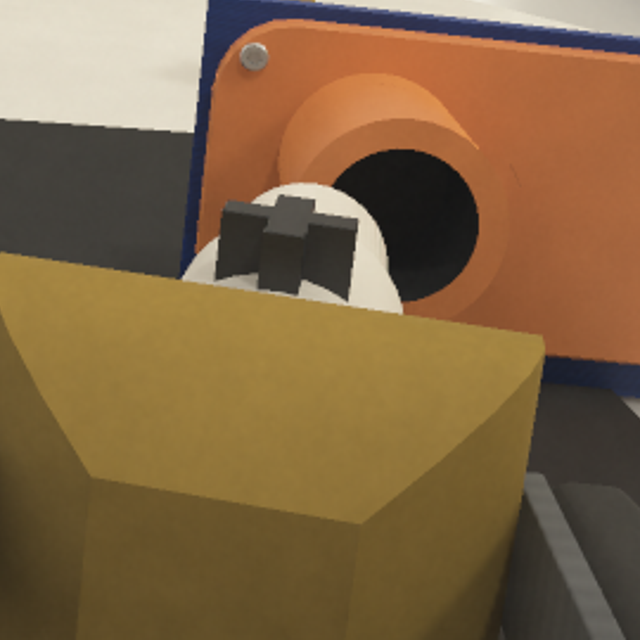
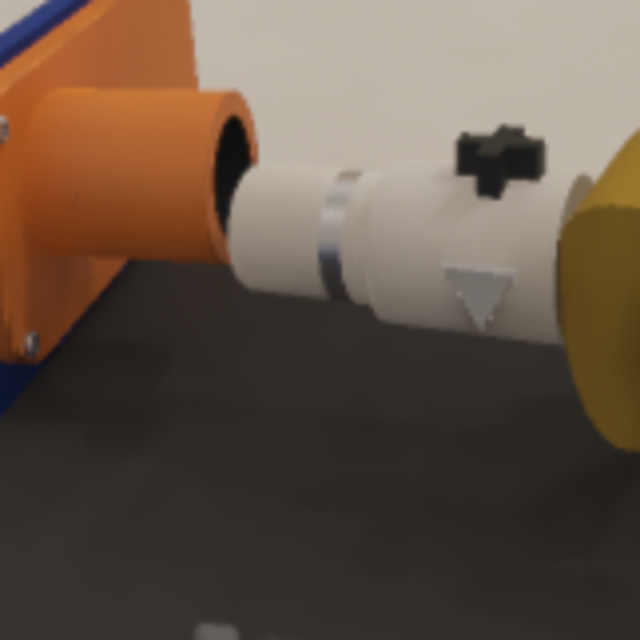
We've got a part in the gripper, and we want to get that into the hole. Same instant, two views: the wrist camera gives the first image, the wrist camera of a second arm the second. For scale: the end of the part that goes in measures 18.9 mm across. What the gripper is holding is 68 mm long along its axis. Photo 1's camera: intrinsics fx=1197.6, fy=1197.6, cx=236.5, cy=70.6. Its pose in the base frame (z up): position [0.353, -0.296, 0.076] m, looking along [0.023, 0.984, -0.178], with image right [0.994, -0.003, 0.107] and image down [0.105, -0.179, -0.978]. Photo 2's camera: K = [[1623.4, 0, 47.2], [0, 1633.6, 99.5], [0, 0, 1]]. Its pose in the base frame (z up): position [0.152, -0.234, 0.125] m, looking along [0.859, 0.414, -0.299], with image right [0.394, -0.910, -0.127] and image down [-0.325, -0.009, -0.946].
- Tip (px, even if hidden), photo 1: [306, 259]
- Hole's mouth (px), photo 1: [398, 226]
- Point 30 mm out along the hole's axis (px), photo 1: [440, 321]
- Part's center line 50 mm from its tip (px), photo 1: [250, 465]
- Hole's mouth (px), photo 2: [233, 176]
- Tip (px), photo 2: [255, 225]
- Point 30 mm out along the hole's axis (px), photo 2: [426, 182]
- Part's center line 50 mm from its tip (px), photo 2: [597, 261]
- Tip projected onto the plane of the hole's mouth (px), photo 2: [212, 224]
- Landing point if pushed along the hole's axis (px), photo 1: [303, 241]
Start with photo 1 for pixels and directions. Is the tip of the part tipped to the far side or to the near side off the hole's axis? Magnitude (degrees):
Far side, 4°
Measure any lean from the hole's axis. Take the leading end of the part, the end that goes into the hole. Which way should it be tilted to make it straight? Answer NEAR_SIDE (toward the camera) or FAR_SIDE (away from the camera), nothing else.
NEAR_SIDE
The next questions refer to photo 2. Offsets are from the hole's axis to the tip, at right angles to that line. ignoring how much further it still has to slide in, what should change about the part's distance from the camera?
make it farther
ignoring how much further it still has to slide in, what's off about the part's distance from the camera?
it's too close
